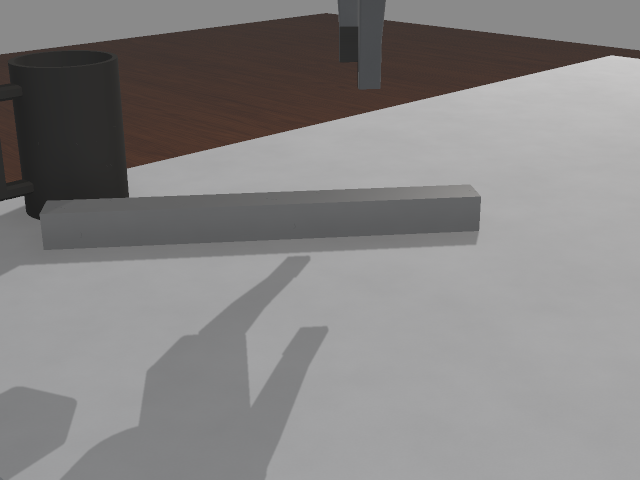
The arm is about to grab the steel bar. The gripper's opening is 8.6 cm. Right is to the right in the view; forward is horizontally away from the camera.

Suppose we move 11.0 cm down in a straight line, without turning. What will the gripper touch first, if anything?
The table
